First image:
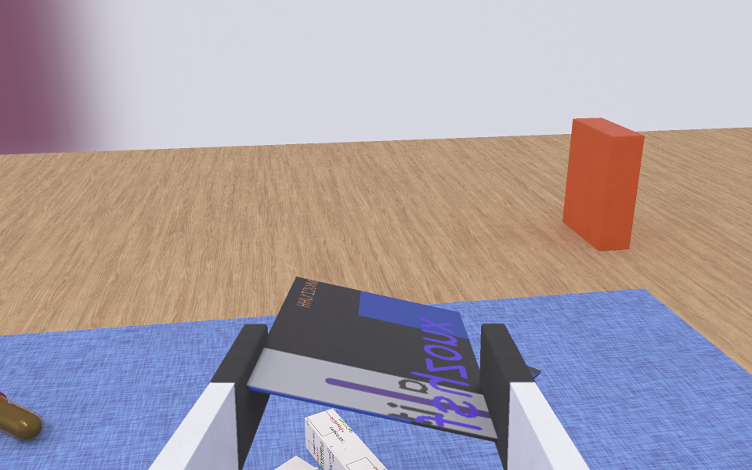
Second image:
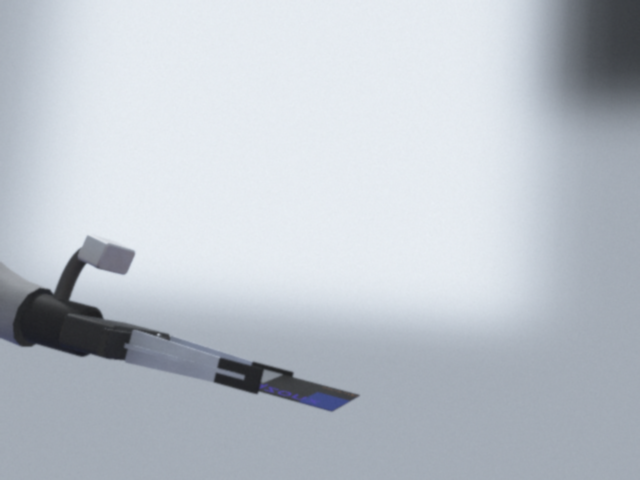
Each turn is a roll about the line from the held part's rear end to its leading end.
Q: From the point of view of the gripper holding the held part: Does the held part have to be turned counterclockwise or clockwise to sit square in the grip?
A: counterclockwise
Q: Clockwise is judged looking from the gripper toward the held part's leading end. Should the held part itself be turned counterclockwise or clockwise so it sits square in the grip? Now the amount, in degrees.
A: counterclockwise, 13 degrees
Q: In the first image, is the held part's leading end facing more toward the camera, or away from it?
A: away
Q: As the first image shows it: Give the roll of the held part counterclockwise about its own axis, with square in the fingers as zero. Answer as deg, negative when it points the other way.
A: -13
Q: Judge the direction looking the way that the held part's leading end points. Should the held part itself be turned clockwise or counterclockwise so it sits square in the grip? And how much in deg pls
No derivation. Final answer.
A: counterclockwise, 13 degrees
